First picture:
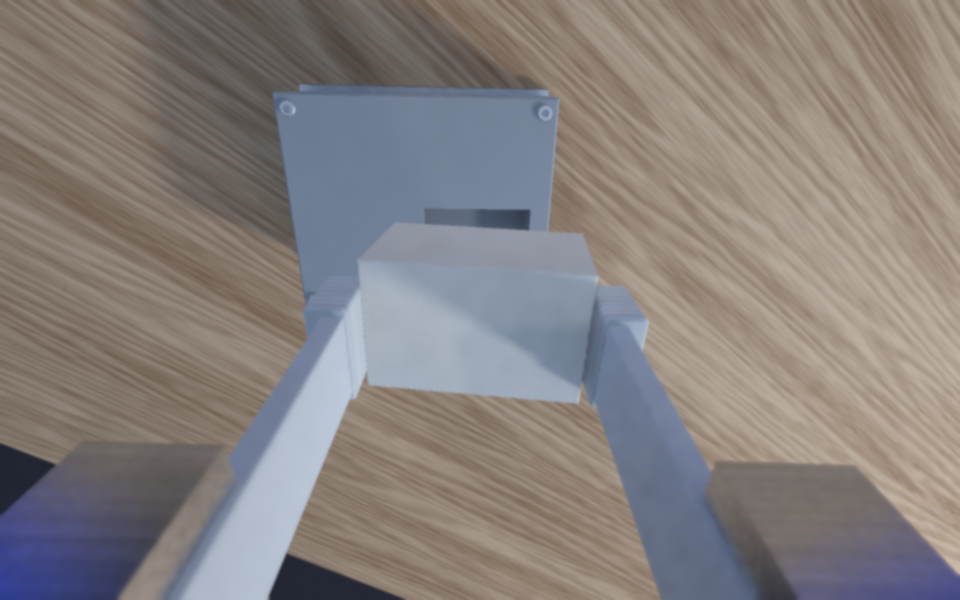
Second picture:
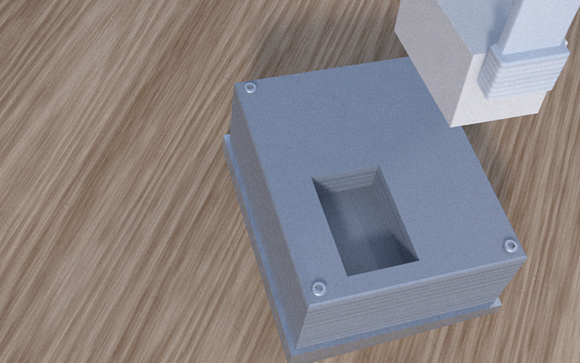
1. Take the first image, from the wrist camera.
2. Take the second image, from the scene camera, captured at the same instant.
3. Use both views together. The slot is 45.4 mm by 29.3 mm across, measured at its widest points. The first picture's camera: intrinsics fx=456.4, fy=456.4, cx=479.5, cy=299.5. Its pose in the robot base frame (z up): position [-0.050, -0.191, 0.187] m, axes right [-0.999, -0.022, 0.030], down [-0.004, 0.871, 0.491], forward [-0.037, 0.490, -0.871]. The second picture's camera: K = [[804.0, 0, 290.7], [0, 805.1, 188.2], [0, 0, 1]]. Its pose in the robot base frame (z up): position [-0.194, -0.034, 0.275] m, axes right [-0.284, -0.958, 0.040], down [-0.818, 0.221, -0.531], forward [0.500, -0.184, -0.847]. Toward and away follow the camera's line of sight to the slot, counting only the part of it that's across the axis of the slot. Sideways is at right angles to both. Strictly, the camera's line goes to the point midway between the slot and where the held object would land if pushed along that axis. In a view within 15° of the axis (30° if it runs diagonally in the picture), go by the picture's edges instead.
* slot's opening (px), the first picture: (475, 242)
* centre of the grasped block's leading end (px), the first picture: (485, 283)
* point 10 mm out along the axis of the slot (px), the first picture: (476, 250)
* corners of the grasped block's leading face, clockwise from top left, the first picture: (395, 222), (582, 233), (568, 339), (400, 326)
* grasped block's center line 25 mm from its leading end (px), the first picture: (474, 330)
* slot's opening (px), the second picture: (363, 217)
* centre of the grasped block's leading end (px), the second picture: (462, 70)
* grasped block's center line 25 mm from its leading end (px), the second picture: (483, 3)
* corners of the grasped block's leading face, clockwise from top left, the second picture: (394, 30), (474, 20), (537, 113), (450, 127)
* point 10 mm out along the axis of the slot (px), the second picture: (368, 204)
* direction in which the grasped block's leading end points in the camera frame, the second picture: [-0.08, 0.65, 0.76]
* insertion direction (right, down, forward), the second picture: [-0.11, 0.55, 0.83]
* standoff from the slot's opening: 82 mm
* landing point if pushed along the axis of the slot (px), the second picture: (402, 210)
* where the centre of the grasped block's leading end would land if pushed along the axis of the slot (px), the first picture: (476, 205)
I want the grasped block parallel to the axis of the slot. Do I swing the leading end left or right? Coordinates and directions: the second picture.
left
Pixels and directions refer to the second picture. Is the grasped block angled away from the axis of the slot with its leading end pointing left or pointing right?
right
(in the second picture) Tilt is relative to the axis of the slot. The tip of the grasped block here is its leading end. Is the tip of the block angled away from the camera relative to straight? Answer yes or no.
no
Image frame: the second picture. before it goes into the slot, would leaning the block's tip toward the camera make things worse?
yes
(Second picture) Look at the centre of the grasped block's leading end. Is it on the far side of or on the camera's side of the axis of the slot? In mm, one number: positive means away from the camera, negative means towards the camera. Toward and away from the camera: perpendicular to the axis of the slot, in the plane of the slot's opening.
10
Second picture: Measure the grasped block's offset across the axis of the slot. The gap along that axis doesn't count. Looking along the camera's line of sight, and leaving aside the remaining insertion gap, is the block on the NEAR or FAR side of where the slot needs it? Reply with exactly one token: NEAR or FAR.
FAR
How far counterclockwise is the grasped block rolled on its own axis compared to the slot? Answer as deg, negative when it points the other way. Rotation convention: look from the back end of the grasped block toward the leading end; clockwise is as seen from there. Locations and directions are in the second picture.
-0.8
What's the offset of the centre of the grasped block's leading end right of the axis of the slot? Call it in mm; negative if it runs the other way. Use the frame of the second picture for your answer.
13
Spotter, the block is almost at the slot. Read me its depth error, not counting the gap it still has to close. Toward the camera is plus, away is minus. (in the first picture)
+16 mm
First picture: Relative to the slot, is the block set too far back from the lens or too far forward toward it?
Too far forward toward the lens, 16 mm.
